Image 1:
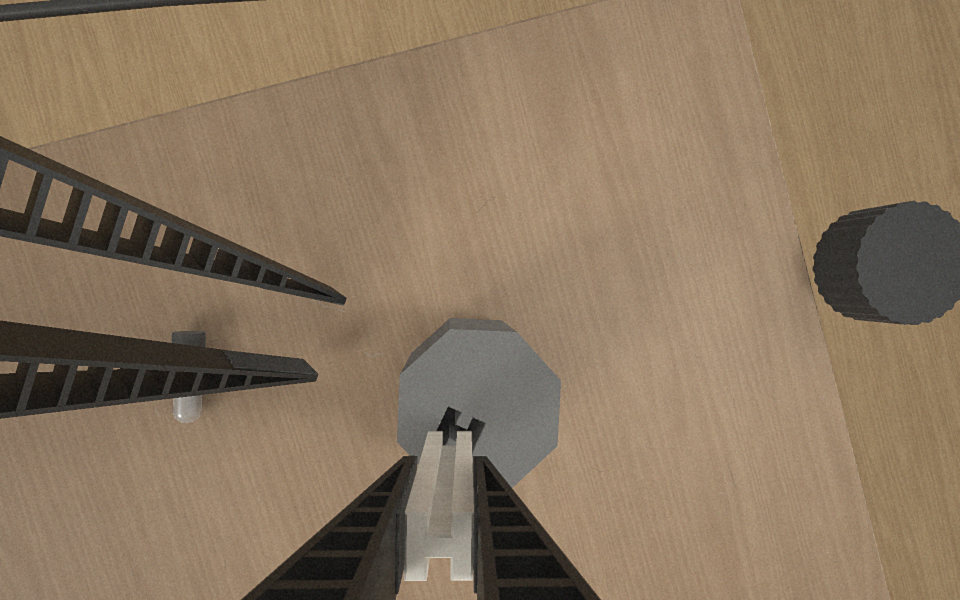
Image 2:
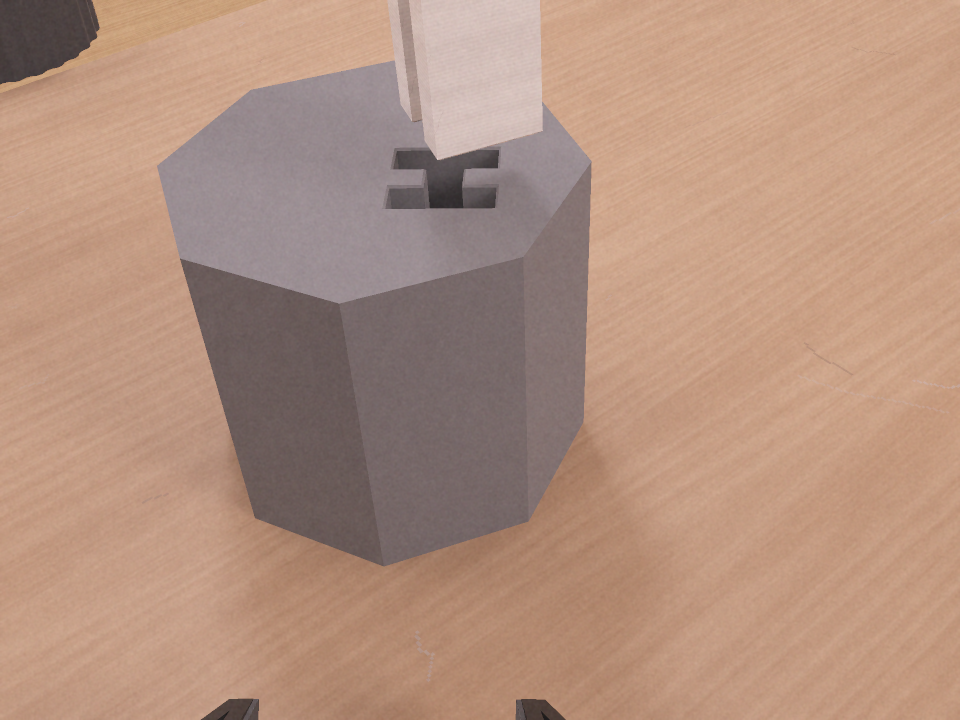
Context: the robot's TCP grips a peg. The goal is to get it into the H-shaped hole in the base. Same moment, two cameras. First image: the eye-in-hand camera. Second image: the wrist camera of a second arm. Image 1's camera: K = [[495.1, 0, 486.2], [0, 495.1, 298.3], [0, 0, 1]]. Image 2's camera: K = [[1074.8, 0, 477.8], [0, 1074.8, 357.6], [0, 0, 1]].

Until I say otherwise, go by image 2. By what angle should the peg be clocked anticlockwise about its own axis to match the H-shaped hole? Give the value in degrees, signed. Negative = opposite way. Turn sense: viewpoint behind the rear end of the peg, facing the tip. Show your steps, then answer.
Across its tip, its midline runs from [422, 133] to [517, 107]
Matched to the H-shaped hole, that would run from [419, 121] to [521, 119]
So it's rolled about 24° anticlockwise
Answer: -24
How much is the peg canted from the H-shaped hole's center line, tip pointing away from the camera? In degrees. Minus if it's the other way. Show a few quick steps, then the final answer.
Tip at [470, 120]
10 mm back along its center line: [465, 55]
If it were straight, that would be at [466, 53]
The difference has a component of 1.6 px nearer to the camera
At about 3.5 px/mm, that's 1.6 / 3.5 = 0.5 mm
Its rear end leans asin(0.5 / 10) = 3° that way, so its tip points further from the camera
Answer: 3
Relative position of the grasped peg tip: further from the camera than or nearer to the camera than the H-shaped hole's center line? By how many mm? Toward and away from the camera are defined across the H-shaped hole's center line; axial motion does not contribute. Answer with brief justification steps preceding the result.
Image 2: tip at [470, 120], H-shaped hole at [443, 176]
Image 1: tip at [449, 452], H-shaped hole at [458, 433]
Let g be the gap along the axis, d the offset away from image 2's camera, and s the offset to the right in image 2
s ≈ 4.3 mm
In image 2 it looks 7.4 mm out along the axis: 0.84 g + 0.54 d - 0.01 s = 7.4
In image 1 it looks -3.4 mm across the axis (right is positive): 0.92 d - 0.39 s = -3.4
Solving: g = 10.1 mm, d = -1.9 mm
Answer: 1.9 mm nearer
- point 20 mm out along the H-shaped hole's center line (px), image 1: [459, 452]
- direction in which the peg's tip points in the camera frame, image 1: [-0.04, 0.00, 1.00]
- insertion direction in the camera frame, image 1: [-0.08, -0.04, 1.00]
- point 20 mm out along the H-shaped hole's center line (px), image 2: [434, 49]
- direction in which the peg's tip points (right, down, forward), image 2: [0.06, 0.71, 0.71]
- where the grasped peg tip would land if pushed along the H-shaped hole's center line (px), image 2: [473, 181]
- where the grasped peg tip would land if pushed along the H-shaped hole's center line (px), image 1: [449, 443]
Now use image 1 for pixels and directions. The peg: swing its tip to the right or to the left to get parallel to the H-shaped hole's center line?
left
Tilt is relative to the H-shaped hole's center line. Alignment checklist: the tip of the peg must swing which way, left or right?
left
